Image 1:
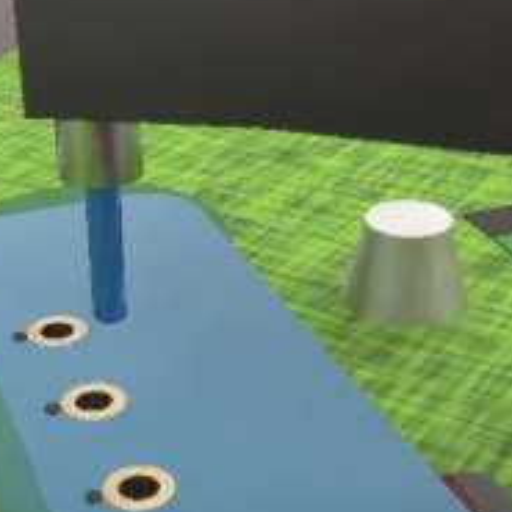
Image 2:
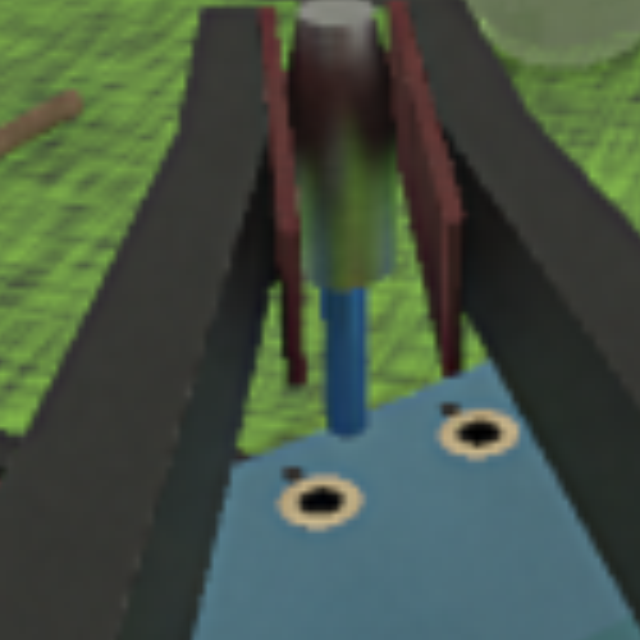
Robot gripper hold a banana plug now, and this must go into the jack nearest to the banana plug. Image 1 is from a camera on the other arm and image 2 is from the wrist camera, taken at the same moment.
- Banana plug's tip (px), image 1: (110, 318)
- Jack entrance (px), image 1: (93, 401)
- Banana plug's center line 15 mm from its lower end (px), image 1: (102, 198)
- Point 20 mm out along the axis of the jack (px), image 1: (80, 251)
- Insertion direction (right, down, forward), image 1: [0.05, 0.85, 0.53]
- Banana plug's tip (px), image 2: (347, 429)
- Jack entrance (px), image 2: (320, 501)
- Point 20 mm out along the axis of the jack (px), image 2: (304, 327)
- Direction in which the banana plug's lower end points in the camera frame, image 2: [0.03, 0.95, 0.30]
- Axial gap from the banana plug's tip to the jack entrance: 9.8 mm
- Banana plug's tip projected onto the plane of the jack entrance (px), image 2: (354, 511)
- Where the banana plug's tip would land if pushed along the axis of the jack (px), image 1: (115, 388)
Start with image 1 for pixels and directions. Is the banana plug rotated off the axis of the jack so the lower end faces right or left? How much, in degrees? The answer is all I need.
1° left
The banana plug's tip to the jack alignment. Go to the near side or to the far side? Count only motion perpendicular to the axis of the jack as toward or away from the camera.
Near side
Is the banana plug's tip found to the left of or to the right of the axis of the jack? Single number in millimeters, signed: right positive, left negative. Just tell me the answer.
+2.7
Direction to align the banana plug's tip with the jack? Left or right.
Left
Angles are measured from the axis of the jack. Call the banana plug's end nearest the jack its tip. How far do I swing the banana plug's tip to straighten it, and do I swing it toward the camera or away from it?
2°, away from the camera
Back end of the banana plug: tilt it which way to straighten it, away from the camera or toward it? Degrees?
Toward the camera, 2°
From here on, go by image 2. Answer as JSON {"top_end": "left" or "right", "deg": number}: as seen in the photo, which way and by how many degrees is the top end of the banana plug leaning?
{"top_end": "right", "deg": 3}
